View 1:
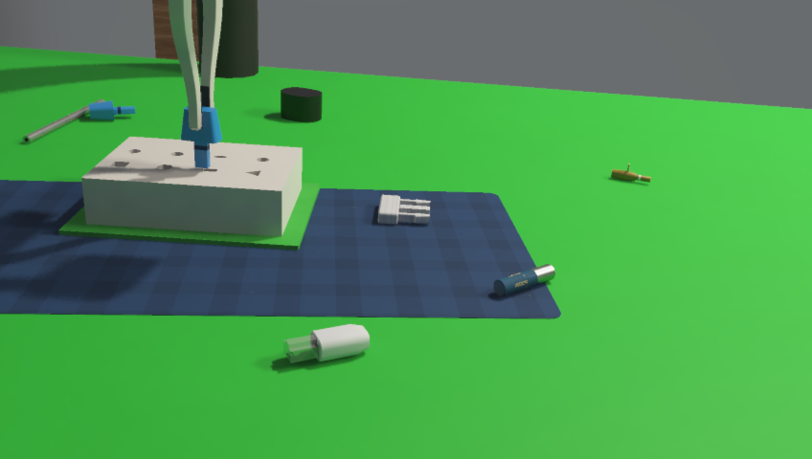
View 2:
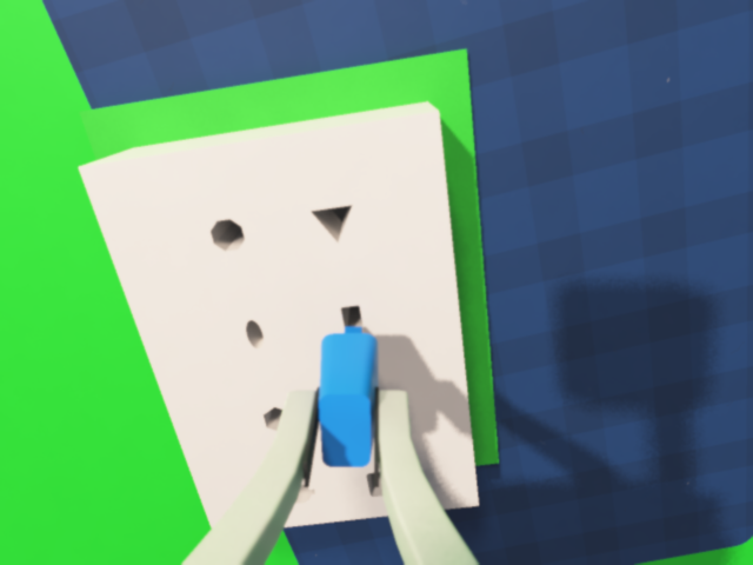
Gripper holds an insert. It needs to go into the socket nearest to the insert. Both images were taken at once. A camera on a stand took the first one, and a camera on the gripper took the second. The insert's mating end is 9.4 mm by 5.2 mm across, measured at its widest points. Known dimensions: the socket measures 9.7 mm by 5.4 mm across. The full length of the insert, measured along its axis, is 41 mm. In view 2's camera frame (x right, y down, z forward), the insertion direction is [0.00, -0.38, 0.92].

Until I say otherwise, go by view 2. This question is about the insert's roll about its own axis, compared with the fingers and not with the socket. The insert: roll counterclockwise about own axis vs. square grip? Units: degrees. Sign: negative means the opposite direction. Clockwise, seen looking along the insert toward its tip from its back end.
0
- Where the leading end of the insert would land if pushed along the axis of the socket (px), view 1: (202, 169)
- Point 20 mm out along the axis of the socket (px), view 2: (349, 357)
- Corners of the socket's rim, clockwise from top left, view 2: (340, 308), (359, 305), (364, 334), (346, 337)
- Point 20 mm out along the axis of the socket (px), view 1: (208, 142)
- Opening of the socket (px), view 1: (209, 170)
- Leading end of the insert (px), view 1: (202, 166)
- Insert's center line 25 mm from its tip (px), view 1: (201, 131)
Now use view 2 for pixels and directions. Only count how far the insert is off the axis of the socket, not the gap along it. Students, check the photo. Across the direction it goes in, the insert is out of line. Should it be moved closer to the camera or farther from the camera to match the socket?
Closer
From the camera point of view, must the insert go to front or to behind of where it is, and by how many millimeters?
To front, 5 mm
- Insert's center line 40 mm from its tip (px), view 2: (345, 428)
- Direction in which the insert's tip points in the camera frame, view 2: [0.00, -0.38, 0.92]
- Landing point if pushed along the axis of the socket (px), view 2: (354, 336)
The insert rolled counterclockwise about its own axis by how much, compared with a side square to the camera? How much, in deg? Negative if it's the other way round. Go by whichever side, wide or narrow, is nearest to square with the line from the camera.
+6
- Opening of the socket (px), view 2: (352, 321)
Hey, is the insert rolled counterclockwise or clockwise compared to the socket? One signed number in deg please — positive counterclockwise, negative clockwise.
-9
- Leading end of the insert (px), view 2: (353, 339)
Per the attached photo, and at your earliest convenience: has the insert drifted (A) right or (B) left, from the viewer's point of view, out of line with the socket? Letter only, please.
A
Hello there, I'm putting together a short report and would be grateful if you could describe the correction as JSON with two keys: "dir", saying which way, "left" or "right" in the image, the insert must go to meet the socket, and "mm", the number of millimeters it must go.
{"dir": "left", "mm": 1}
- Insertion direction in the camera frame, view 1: [-0.06, 0.92, 0.40]
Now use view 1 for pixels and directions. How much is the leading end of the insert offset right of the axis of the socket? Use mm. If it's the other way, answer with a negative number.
-5
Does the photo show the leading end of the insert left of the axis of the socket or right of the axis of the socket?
Left
